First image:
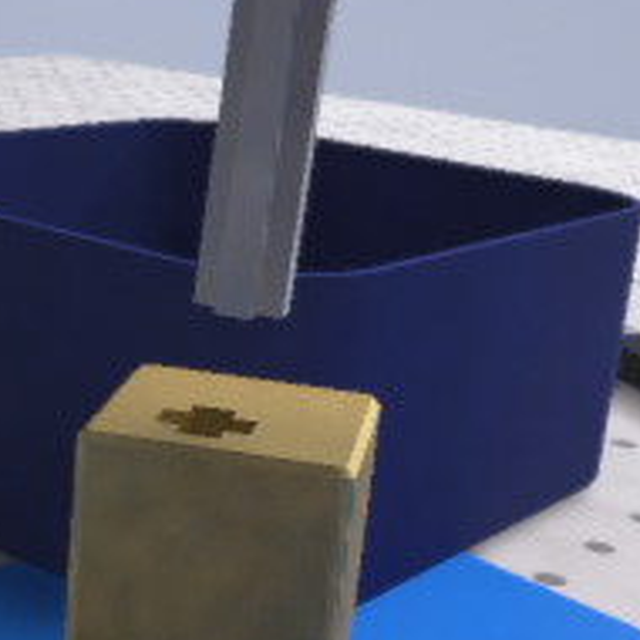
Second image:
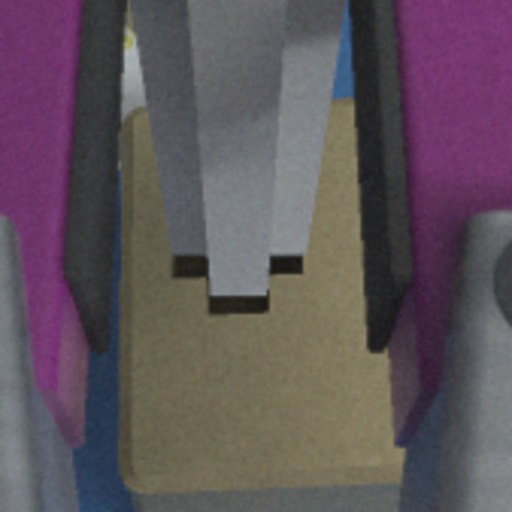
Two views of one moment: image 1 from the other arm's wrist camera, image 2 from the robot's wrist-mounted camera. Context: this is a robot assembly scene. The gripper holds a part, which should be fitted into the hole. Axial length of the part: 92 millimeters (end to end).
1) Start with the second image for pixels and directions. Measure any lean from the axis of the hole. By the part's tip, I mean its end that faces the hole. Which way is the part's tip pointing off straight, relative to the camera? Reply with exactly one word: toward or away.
away
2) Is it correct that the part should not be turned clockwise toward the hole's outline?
Yes
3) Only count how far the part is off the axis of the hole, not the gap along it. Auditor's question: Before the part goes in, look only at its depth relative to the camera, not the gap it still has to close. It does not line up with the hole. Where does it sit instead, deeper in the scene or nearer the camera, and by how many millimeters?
Nearer the camera, 3.4 mm
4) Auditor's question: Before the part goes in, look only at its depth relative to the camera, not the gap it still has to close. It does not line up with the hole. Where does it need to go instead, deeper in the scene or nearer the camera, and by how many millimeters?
Deeper in the scene, 3.4 mm
